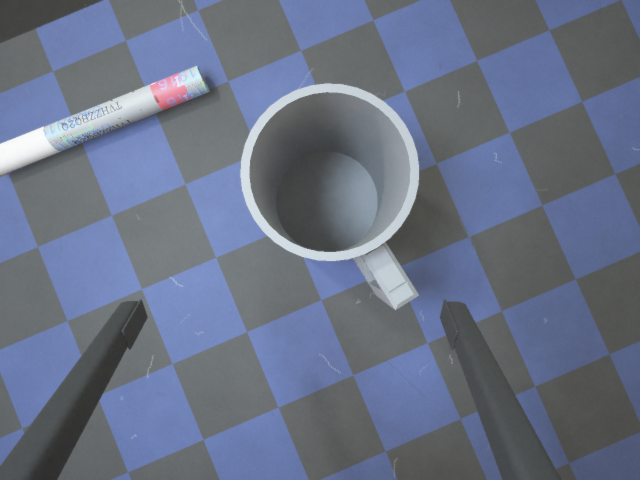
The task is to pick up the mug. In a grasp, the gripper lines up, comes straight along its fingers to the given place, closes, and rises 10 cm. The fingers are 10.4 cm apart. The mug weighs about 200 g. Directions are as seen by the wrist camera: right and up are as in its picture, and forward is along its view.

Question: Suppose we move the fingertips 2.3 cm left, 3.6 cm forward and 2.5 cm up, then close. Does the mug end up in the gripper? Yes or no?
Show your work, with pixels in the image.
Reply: Open fingertips: (130, 237) and (363, 237)
Their height above the table: 7.3 cm
Way in: a finger hits the mug at (368, 250).
Answer: No
